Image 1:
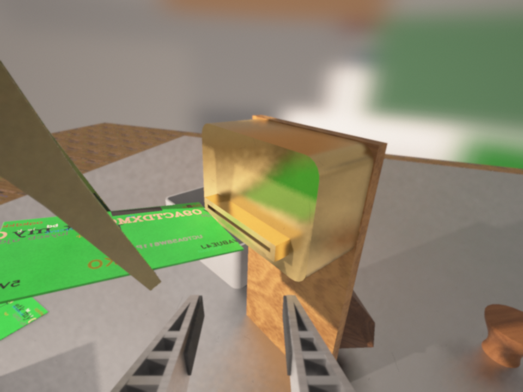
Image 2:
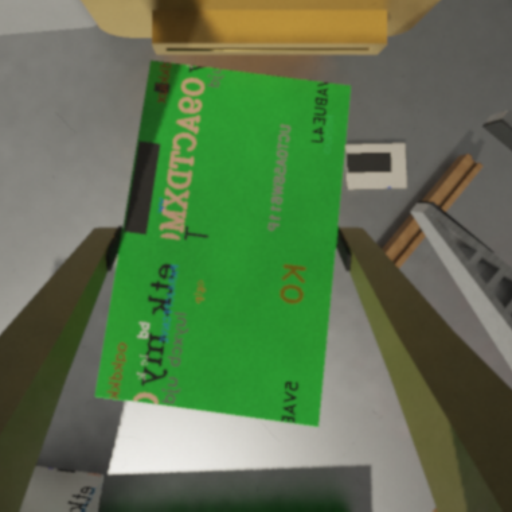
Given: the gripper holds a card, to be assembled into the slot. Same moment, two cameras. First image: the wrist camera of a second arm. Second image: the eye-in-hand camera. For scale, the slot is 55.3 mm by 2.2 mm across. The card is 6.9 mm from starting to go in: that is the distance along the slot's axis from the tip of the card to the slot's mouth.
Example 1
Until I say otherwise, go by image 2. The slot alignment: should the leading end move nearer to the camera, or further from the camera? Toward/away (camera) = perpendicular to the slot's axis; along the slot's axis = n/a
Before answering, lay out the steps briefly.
Image 2: leading end at (250, 73), slot at (268, 49)
Image 1: leading end at (218, 222), slot at (234, 225)
Let g be the gap along the axis, d the offset away from image 2's camera, and s the offset to the right in image 2
s ≈ -4.8 mm
In image 2 it looks 5.9 mm out along the axis: 0.95 g + 0.31 d + 0.01 s = 5.9
In image 1 it looks -4.1 mm across the axis (down is positive): 0.84 d + 0.53 s = -4.1
Solving: g = 6.9 mm, d = -1.9 mm
Answer: Further
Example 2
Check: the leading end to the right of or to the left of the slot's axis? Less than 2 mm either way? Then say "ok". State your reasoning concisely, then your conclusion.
Leading end at (250, 73), slot at (268, 49)
Gap along the axis ≈ 6.9 mm
Pushed straight in, it lands at (250, 47)
Its miss has a component of 17.7 px to the left
Scale that way ≈ 3.71 px/mm
Offset = 17.7 / 3.71 = 4.8 mm
Answer: Left
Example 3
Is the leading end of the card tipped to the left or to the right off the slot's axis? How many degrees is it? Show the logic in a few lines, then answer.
Leading end at (250, 73)
50 mm back along its center line: (226, 260)
If it were straight, that would be at (250, 261)
The difference has a component of 23.9 px to the left
At about 3.89 px/mm, that's 23.9 / 3.89 = 6.1 mm
Its rear end leans asin(6.1 / 50) = 7° that way, so its leading end points to the right
Answer: Right, 7°
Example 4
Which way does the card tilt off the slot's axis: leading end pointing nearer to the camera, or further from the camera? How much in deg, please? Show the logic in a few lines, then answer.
If it were straight, the card would be seen about 74° from end-on
It's seen about 68° from end-on
Its rear end leans 74 - 68 = 6° nearer to the camera, so its leading end points further from the camera
Answer: Further, 6°
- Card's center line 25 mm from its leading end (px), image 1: (169, 230)
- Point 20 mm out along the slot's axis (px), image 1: (200, 237)
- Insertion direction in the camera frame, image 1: [0.76, -0.23, 0.60]
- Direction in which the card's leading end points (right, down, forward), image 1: [0.83, -0.08, 0.55]
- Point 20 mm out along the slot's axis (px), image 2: (268, 122)
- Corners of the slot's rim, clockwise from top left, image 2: (166, 48), (370, 48), (367, 50), (167, 50)
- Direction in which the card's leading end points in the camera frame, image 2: [0.13, -0.98, 0.17]
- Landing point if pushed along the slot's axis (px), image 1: (229, 219)
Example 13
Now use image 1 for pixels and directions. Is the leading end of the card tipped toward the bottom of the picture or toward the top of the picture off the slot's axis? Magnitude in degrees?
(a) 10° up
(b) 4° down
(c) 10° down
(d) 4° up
c
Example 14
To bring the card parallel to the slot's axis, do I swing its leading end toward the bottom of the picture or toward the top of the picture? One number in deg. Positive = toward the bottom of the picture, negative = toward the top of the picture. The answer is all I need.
-10
